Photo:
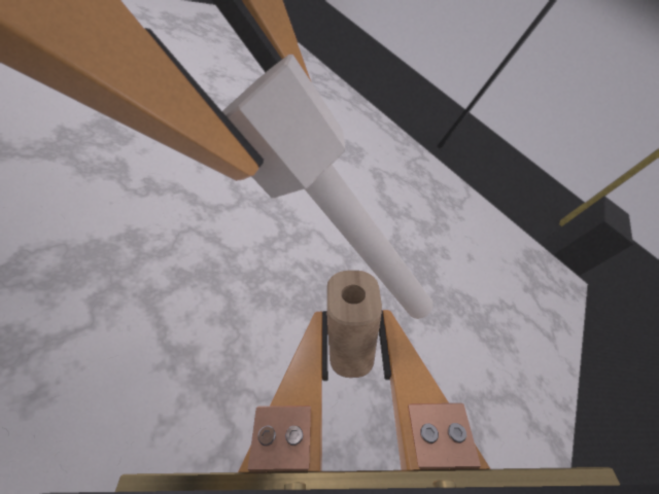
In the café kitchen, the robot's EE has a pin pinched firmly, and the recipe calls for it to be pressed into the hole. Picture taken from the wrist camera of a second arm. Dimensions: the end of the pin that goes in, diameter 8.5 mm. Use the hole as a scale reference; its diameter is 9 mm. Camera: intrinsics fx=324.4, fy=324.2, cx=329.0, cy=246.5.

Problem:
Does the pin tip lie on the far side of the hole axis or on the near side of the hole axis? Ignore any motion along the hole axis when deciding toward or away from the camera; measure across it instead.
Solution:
near side

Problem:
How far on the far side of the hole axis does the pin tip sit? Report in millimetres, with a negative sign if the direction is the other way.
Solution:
-7.4

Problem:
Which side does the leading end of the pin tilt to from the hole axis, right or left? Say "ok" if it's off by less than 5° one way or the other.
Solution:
right

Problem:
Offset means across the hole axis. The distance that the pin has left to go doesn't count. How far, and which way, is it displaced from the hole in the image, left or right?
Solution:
22.7 mm right

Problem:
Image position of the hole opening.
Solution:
(353, 294)

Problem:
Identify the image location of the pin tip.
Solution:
(420, 307)

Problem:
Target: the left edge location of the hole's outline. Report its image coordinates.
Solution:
(341, 292)

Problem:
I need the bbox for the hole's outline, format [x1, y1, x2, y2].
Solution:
[341, 284, 365, 304]

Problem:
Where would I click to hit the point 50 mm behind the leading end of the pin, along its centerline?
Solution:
(330, 192)

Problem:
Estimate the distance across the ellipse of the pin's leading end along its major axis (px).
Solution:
27 px

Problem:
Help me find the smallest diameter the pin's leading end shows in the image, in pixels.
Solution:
21 px

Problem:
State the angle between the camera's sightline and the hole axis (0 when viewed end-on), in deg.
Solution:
38°

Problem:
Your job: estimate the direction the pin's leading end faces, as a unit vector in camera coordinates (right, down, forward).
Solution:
[0.57, 0.64, 0.52]

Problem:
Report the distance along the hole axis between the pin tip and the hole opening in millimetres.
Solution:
8.9 mm

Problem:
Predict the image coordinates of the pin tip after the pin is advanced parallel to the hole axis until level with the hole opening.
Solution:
(415, 322)

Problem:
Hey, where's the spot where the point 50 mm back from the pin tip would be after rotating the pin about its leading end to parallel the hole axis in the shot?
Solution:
(459, 165)

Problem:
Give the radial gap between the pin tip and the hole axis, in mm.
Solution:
23.9 mm

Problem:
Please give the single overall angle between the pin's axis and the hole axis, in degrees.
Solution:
34°
